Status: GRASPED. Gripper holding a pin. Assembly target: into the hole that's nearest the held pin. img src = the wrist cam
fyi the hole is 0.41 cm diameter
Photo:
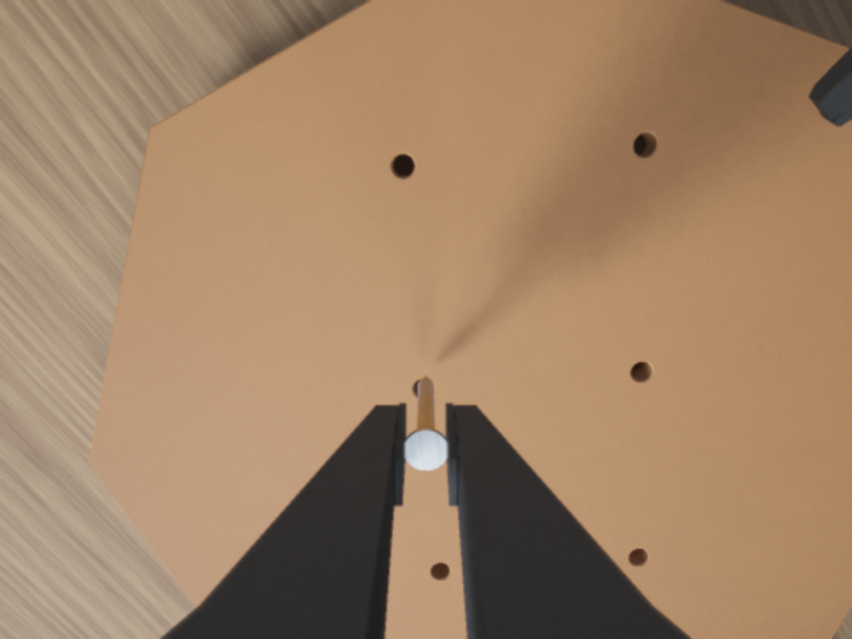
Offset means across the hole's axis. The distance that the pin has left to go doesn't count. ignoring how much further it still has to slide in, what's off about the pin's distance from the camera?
it's too close
